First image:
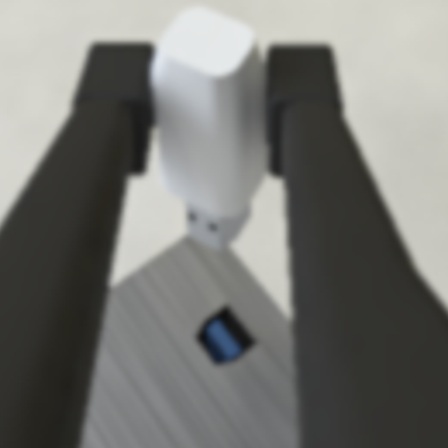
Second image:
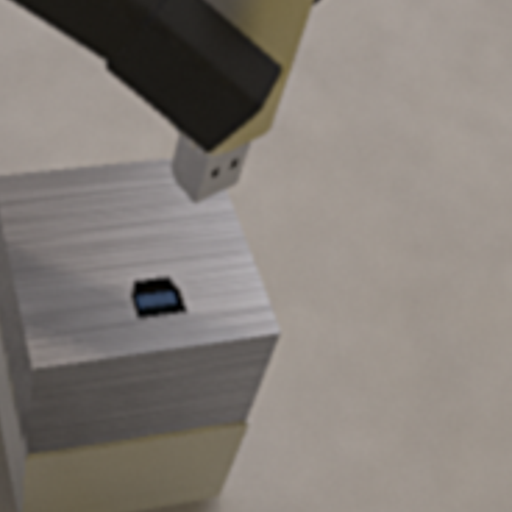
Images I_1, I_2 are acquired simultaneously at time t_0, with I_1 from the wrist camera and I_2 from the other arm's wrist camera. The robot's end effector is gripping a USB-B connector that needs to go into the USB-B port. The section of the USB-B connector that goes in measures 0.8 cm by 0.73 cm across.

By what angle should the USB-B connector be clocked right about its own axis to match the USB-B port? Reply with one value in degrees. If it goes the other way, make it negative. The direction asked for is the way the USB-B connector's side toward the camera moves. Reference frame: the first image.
-23
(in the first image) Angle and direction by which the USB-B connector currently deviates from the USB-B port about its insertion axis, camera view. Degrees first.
23° counterclockwise
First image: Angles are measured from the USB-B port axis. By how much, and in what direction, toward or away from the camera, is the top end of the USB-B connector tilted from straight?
2° away from the camera
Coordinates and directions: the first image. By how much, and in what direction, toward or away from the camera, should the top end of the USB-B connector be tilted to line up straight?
2° toward the camera
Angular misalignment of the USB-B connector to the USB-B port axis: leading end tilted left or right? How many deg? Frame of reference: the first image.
0°
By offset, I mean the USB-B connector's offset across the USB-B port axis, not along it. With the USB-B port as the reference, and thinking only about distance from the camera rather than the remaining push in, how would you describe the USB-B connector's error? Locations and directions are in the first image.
Further from the camera than the target
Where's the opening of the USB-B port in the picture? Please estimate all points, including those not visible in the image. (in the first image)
[223, 337]
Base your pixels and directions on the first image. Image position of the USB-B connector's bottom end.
[216, 224]
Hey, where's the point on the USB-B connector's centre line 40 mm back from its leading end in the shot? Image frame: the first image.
[207, 43]
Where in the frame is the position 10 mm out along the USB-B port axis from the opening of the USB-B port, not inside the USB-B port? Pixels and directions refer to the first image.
[222, 306]
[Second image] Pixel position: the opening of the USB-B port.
[157, 296]
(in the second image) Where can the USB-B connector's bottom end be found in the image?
[200, 178]
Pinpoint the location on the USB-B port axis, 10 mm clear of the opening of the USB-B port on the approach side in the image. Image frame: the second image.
[164, 259]
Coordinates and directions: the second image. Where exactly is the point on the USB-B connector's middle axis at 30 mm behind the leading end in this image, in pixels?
[246, 18]
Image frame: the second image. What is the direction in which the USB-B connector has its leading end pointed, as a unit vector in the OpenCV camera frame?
[-0.13, 0.63, 0.77]
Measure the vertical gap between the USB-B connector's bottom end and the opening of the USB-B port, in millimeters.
30 mm
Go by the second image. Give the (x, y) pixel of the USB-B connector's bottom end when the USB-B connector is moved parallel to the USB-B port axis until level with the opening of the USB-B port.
[172, 299]
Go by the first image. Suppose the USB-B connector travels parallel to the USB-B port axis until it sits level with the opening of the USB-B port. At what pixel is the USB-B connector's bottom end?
[219, 321]
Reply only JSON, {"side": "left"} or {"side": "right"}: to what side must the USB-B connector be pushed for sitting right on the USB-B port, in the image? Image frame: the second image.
{"side": "left"}
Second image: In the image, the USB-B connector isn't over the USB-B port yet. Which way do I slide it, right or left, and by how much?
Left, 3 mm
